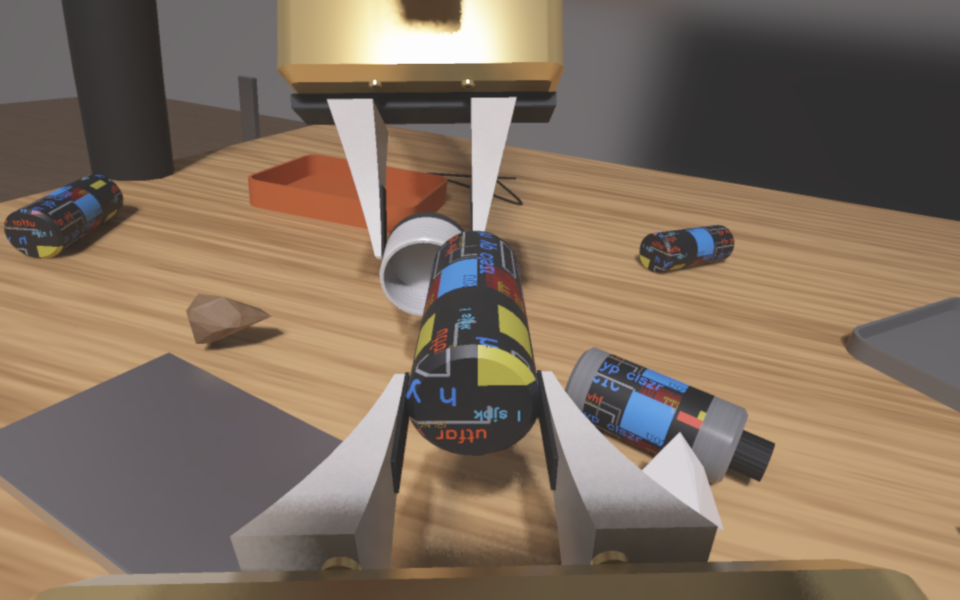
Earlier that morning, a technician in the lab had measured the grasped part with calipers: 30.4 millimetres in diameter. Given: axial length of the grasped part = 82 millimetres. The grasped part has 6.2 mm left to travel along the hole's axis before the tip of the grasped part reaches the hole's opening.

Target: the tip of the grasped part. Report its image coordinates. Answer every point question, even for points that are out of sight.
[475, 269]
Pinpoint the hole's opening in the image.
[425, 279]
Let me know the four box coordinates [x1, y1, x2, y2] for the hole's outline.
[383, 243, 467, 313]
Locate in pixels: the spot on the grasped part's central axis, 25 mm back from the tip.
[475, 299]
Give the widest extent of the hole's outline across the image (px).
84 px
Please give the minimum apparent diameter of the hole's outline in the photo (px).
71 px
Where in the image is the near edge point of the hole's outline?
[426, 242]
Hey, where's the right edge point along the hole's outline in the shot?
[467, 282]
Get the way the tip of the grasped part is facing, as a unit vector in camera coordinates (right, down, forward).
[0.00, -0.43, 0.90]
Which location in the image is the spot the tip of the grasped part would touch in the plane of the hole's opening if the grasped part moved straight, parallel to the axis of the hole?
[475, 260]
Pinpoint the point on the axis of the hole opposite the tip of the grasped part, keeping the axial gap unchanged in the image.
[424, 288]
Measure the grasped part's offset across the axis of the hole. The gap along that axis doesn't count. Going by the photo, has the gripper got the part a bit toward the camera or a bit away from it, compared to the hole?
A bit toward the camera, 9.4 mm.
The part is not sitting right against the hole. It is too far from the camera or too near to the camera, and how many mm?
Too near to the camera, by 9.4 mm.
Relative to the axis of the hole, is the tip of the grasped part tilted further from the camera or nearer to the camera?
Further
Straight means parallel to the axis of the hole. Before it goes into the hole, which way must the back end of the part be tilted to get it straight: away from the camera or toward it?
The back end must be tilted 8° away from the camera.
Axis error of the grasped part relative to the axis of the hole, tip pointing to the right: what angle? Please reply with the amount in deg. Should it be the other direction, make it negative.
2
